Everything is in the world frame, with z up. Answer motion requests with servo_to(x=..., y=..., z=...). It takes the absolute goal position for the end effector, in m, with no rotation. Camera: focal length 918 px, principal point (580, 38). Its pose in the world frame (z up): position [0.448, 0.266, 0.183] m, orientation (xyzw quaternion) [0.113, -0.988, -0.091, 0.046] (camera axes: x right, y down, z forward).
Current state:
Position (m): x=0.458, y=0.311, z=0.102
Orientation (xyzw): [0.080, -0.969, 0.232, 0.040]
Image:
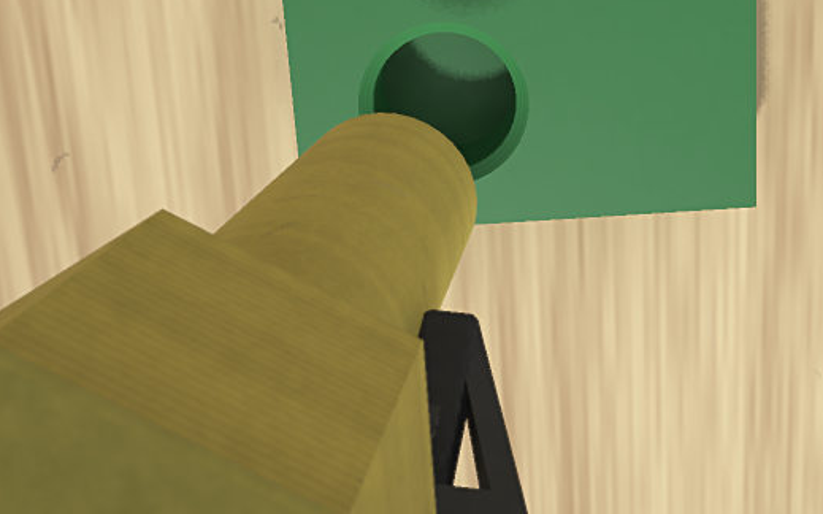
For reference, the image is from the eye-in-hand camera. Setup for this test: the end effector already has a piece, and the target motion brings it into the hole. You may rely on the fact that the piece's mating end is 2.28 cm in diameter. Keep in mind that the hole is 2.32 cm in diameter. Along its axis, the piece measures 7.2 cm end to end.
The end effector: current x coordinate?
0.458 m
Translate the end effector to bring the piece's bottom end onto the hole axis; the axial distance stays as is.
servo_to(x=0.454, y=0.307, z=0.102)
